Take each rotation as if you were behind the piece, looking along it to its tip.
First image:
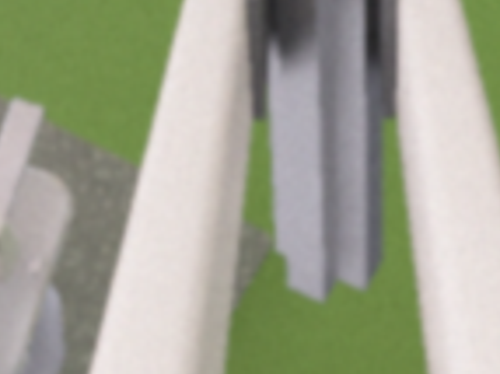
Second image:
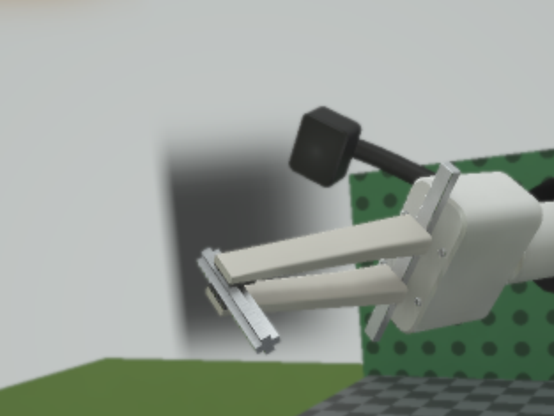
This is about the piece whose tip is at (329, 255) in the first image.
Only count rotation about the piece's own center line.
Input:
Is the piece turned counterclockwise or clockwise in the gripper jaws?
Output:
clockwise
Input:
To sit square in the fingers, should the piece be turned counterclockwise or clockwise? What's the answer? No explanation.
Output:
counterclockwise
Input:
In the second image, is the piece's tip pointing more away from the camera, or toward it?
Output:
toward
